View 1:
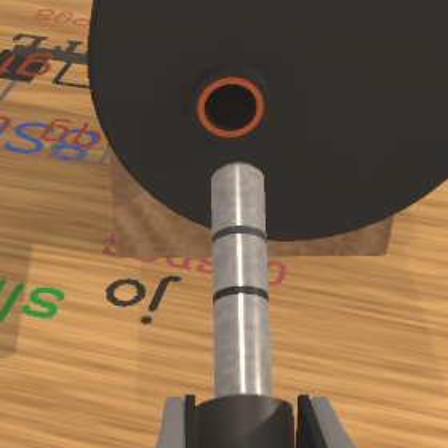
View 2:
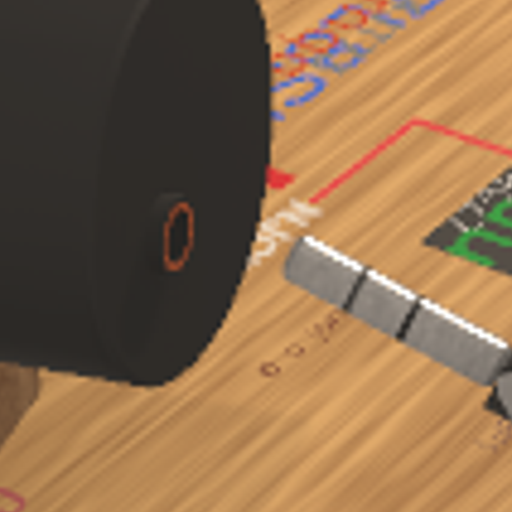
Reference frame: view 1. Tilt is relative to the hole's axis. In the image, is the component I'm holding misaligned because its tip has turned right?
Yes

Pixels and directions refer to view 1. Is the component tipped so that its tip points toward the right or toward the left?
Its tip points toward the right.

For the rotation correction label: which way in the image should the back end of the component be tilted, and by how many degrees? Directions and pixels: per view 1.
Right, 4°

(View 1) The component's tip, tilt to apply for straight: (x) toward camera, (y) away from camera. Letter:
y
